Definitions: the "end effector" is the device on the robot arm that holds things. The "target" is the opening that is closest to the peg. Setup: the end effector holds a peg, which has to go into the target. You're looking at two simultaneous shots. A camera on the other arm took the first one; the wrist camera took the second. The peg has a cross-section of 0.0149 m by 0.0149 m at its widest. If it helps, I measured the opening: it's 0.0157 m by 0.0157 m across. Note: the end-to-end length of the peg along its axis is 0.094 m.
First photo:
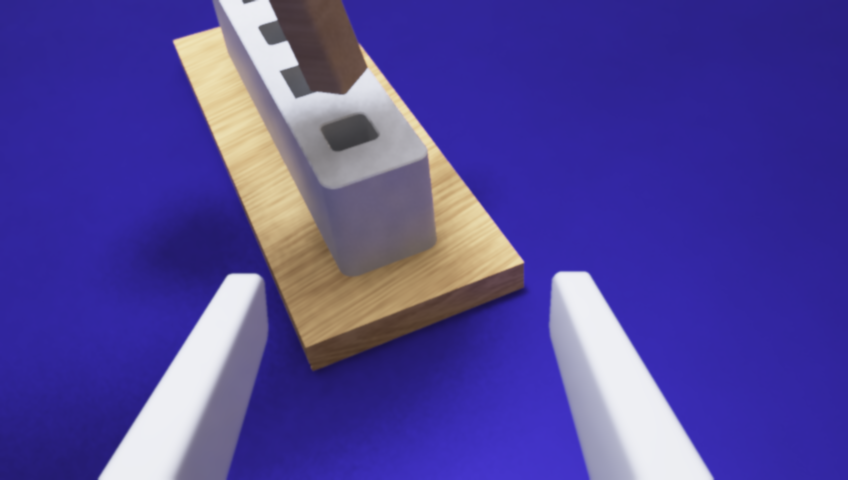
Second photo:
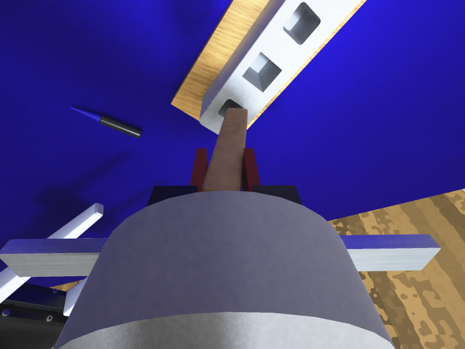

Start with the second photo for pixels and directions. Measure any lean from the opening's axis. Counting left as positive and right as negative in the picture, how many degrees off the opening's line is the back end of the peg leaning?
6°
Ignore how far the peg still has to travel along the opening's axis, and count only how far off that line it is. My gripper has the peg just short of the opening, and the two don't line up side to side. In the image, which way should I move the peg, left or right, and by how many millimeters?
Left, 4.4 mm
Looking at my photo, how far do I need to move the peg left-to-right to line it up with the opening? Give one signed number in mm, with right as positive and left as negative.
-4.4 mm
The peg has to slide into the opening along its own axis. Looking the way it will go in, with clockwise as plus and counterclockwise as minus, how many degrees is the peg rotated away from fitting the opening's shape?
-36°
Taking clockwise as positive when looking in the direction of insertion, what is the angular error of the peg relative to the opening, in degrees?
-36°
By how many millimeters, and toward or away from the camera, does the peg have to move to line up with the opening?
3.2 mm away from the camera.
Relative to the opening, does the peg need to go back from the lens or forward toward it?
Back from the lens, 3.2 mm.
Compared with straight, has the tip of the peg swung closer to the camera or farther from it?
farther
